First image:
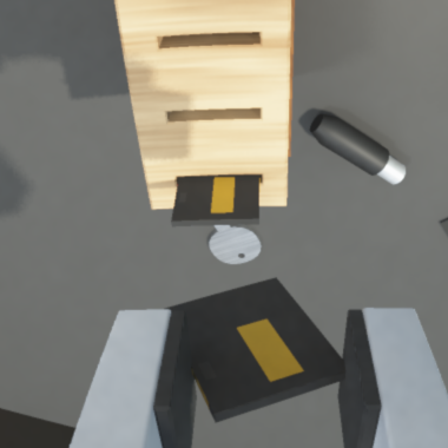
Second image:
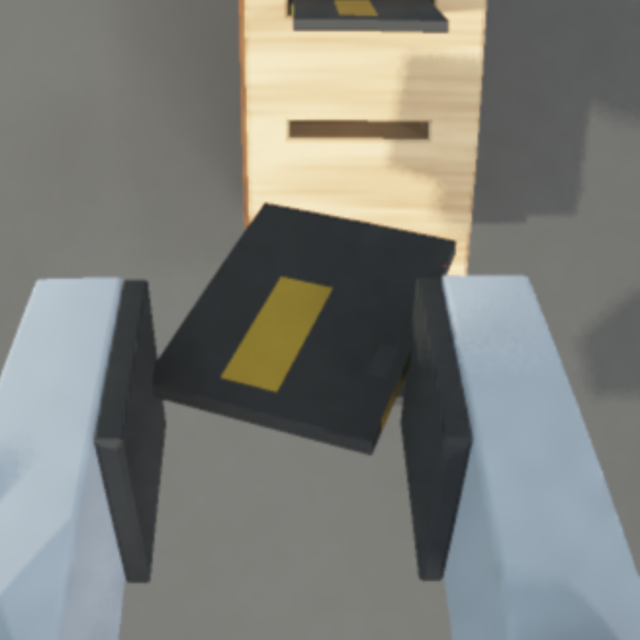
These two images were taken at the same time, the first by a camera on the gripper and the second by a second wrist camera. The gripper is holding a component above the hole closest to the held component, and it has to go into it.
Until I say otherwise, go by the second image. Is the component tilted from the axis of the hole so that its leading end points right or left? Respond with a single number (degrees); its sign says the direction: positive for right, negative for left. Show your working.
Leading end at (358, 226)
30 mm back along its center line: (261, 404)
If it were straight, that would be at (382, 351)
The difference has a component of 135.1 px left
At about 10.57 px/mm, that's 135.1 / 10.57 = 12.8 mm
Its tail end leans asin(12.8 / 30) = 25° that way, so its leading end points right
=> 25
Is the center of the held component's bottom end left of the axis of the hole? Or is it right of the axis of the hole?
Left
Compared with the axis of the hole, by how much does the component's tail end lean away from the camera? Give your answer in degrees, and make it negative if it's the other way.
10
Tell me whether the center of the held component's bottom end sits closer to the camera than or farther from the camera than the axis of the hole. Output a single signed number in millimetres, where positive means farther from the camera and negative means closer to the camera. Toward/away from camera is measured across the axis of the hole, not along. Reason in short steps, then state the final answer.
The second image: leading end at (358, 226), hole at (359, 130)
The first image: leading end at (221, 296), hole at (213, 115)
Let g be the gap along the axis, d the offset away from the second image's camera, and s the offset to the right in the second image
s ≈ -3.2 mm
In the second image it looks 11.0 mm out along the axis: 0.29 g + 0.96 d + 0.03 s = 11.0
In the first image it looks 35.5 mm out along the axis: 0.52 g - 0.78 d + 0.34 s = 35.5
Solving: g = 60.4 mm, d = -6.7 mm
=> -6.7
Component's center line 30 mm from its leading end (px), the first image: (280, 388)
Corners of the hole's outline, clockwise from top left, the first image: (166, 112), (261, 108), (261, 119), (167, 122)
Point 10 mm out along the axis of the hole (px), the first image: (211, 135)
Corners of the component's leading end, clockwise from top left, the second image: (265, 201), (457, 239), (456, 253), (266, 214)
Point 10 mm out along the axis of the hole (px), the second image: (363, 146)
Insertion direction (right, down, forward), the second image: [-0.01, -0.54, 0.84]
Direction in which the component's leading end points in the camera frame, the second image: [0.36, -0.70, 0.62]
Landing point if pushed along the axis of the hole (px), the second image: (333, 98)
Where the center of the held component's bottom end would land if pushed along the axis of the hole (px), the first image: (232, 132)
